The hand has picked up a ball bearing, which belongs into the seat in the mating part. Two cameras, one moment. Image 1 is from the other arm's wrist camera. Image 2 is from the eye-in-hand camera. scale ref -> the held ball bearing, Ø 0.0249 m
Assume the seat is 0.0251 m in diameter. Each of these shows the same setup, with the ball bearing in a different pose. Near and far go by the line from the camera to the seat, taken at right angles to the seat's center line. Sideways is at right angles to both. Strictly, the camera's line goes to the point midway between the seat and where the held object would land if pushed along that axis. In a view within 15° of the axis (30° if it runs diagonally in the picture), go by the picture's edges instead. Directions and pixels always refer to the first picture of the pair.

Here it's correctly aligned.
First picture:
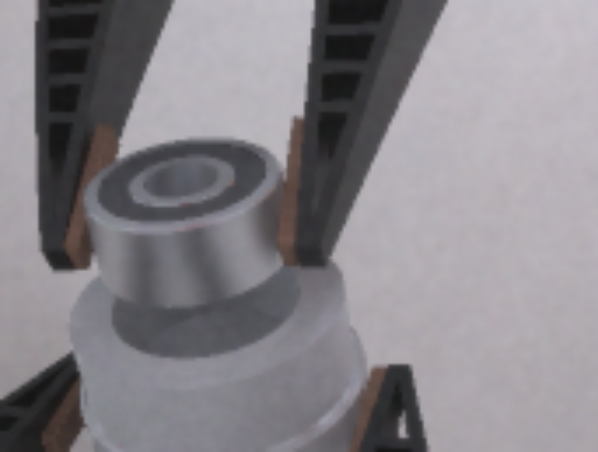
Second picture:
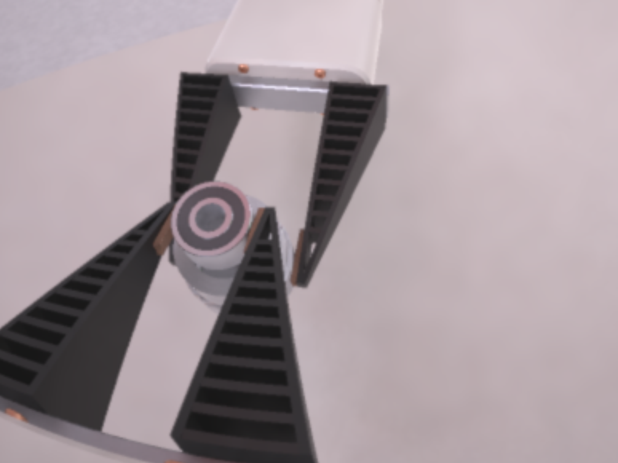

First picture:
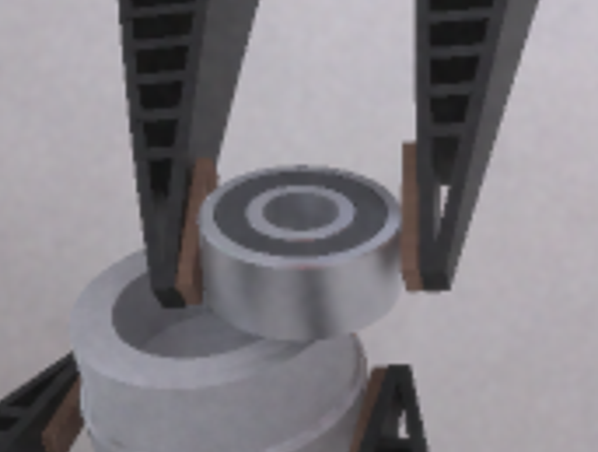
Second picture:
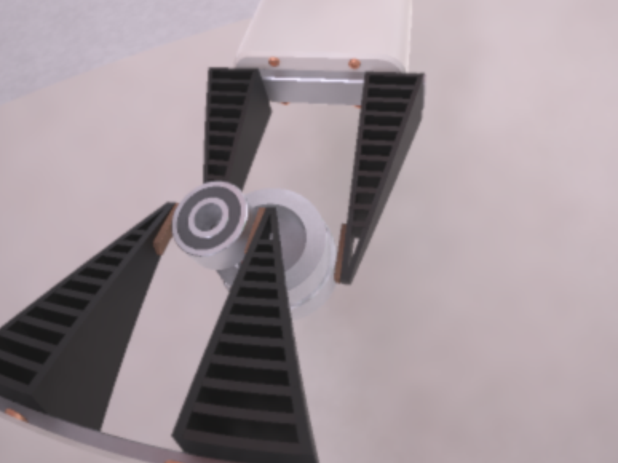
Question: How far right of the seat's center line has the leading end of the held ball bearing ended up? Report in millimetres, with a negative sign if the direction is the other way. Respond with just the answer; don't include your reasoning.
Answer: 12.8
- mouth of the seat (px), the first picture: [205, 300]
